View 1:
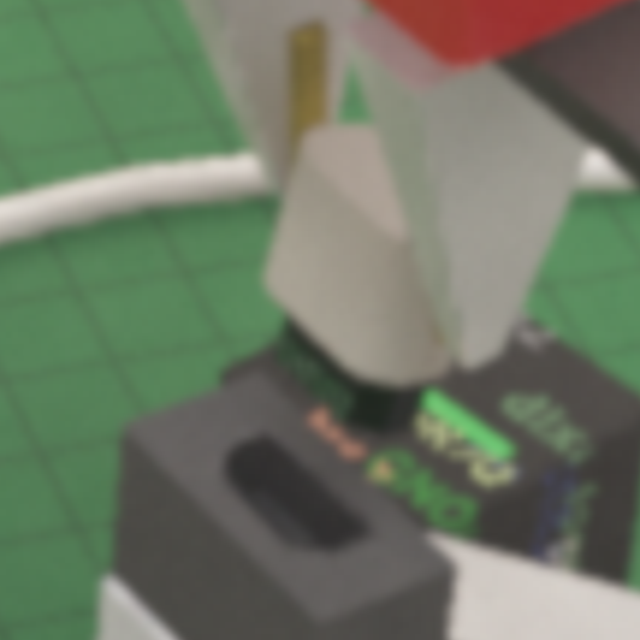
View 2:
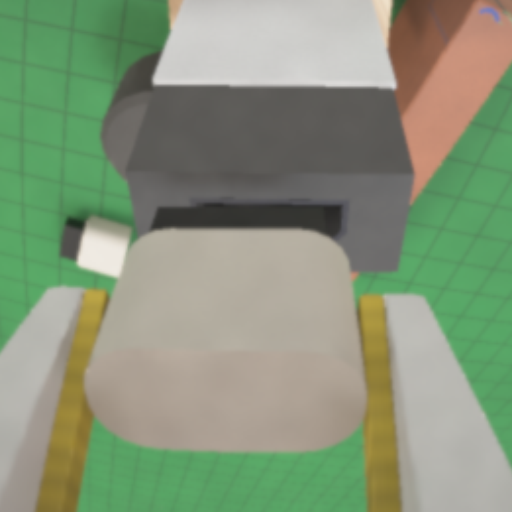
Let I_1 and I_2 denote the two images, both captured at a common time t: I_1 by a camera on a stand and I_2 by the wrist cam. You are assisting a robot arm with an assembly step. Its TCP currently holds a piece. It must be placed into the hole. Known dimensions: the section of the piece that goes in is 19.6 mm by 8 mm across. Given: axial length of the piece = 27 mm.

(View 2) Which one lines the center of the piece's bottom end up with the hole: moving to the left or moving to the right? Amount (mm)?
Right, 4 mm
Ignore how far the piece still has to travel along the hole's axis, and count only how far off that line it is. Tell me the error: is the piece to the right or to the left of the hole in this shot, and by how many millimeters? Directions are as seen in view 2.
To the left, 4 millimeters
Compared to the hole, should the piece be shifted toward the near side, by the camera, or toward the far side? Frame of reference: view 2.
Toward the far side, 8 mm.
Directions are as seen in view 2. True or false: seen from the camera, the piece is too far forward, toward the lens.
True
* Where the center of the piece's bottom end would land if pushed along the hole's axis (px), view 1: (329, 455)
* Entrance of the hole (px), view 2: (269, 226)
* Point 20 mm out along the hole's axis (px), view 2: (264, 342)
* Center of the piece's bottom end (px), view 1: (336, 387)
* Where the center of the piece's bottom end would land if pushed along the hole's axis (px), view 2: (246, 182)
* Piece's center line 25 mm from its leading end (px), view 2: (225, 389)
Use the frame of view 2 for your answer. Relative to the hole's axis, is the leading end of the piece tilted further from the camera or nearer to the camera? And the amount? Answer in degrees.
Further, 10°
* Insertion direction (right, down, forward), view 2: [0.01, -0.59, 0.81]
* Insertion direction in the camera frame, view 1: [-0.07, 0.79, 0.61]
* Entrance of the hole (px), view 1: (287, 493)
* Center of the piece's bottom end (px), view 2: (241, 234)
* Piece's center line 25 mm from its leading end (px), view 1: (390, 200)
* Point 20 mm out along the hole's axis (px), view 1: (301, 353)
